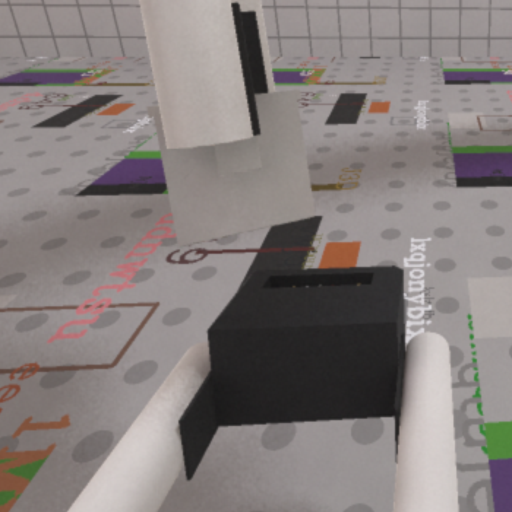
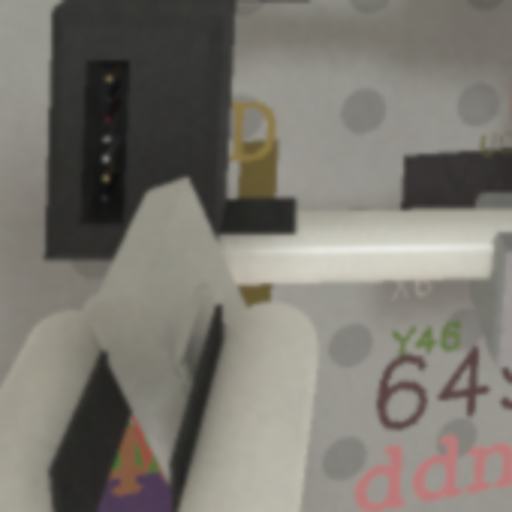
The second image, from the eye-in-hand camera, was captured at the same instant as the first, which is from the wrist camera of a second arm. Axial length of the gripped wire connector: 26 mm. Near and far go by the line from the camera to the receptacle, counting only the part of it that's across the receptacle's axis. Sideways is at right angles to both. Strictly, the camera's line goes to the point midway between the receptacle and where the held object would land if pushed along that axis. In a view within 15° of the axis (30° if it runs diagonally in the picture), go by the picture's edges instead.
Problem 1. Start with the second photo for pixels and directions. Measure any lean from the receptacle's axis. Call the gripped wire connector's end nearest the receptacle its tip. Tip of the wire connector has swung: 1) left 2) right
2
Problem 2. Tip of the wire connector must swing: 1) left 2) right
1
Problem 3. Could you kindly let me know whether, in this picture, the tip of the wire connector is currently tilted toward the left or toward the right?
The tip is tilted toward the right.
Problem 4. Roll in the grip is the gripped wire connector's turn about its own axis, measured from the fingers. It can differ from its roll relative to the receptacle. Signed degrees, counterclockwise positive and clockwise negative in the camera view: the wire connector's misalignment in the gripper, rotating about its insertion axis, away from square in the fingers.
19.1°
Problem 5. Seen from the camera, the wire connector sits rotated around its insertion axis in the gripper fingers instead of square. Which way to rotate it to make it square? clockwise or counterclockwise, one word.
clockwise
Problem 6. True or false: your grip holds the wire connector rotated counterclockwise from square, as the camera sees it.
True
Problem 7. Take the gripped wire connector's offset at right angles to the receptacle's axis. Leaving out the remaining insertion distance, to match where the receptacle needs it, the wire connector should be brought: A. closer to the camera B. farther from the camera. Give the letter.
A
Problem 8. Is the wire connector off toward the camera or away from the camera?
away from the camera
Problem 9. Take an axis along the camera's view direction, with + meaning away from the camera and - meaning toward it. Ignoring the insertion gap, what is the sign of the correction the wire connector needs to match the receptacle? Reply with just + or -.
-
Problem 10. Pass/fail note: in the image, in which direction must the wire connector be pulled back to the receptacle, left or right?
Left
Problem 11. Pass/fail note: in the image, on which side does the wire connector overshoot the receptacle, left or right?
Right
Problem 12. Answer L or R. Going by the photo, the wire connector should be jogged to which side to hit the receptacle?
L
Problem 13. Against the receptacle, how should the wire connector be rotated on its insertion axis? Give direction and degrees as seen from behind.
Clockwise 23.6°
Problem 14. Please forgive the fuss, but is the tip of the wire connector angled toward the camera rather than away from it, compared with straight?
Yes
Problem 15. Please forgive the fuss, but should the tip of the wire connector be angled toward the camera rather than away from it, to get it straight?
No
